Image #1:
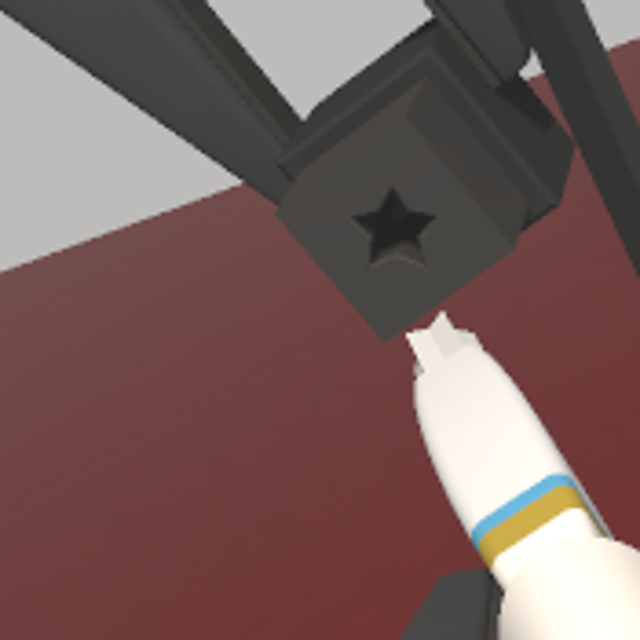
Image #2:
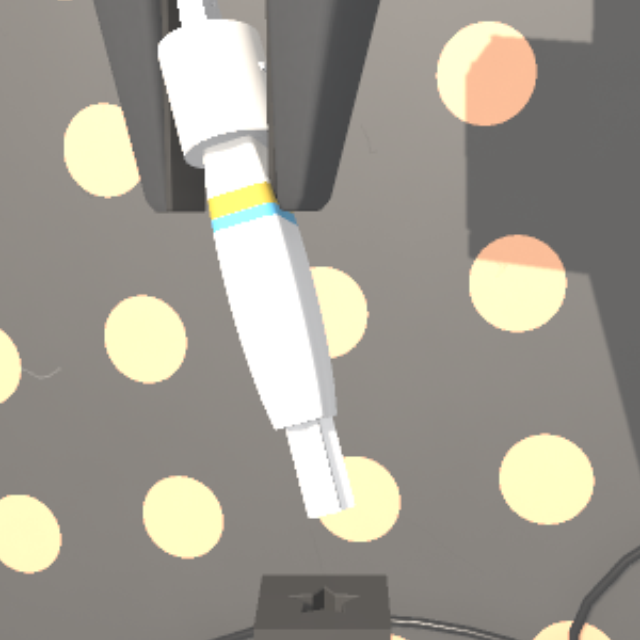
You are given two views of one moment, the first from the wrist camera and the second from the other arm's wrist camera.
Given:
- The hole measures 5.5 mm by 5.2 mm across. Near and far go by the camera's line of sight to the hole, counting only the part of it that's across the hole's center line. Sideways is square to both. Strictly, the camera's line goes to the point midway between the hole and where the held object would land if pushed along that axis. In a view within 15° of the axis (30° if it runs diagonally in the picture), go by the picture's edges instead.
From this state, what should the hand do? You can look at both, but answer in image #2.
Swing the gripped piece's back end 14° to the right and 17° nearer to the camera, pivoting on its tip. Twist it 10° anticlockwise, as seen from its back end. Shift the gripped piece 1 mm to the left and 6 mm nearer to the camera. Then guide it straight in.
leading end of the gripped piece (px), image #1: (437, 342)
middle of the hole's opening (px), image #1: (394, 231)
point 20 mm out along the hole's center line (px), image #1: (334, 355)
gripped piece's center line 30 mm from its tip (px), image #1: (578, 604)
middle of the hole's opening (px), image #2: (323, 600)
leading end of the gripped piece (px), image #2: (330, 513)
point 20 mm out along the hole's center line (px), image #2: (322, 367)
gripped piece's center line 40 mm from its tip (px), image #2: (217, 74)
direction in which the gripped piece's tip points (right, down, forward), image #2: [0.25, 0.97, -0.02]
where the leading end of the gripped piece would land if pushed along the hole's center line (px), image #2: (330, 571)
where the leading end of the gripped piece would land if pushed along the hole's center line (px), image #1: (450, 309)
